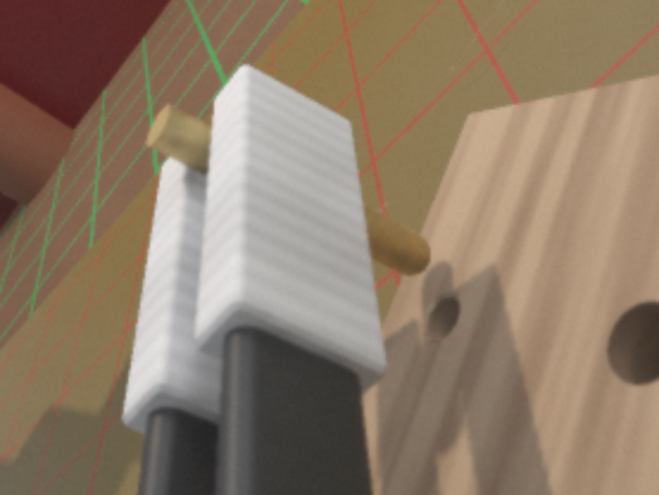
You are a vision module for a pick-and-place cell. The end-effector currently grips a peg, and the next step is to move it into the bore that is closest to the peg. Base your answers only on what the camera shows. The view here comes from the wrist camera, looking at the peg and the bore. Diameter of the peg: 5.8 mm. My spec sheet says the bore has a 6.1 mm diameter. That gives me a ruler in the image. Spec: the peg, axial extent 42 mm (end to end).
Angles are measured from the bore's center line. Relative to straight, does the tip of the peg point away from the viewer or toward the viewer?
away
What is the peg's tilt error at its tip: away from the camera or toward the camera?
The tip is off by 1.6° away from the camera.
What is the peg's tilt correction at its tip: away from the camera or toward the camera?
The tip needs 1.6° toward the camera.
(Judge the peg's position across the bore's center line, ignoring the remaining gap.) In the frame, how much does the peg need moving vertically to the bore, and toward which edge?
4.9 mm, toward the bottom edge
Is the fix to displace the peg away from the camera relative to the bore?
No
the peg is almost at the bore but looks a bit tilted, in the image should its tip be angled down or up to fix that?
its tip should be angled down.
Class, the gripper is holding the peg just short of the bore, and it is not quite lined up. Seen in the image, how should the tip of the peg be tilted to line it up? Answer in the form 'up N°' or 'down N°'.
down 6.5°
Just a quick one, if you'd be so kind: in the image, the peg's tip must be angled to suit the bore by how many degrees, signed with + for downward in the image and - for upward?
+6.5°
